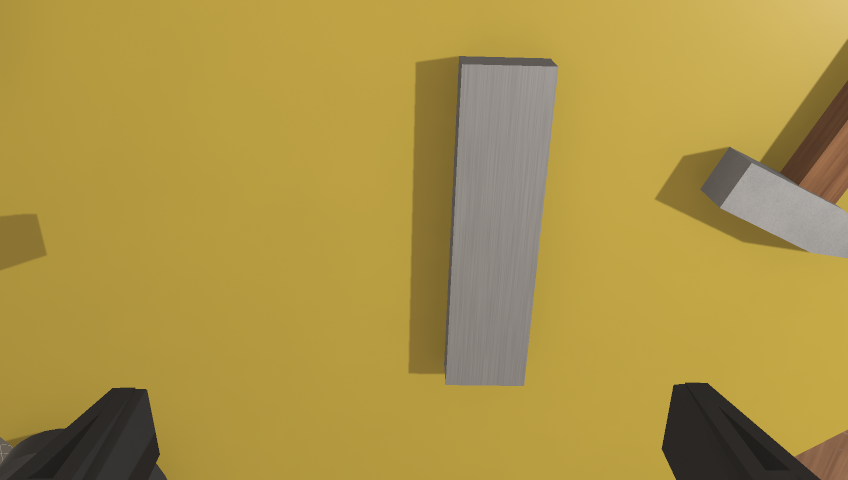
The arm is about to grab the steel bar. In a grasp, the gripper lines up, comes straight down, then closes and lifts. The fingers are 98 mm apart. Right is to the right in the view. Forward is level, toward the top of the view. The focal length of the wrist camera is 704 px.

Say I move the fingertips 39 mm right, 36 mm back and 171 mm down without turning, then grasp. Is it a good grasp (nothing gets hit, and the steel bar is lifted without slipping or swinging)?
Yes

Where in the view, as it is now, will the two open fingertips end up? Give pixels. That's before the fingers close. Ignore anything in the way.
[388, 228] and [613, 227]
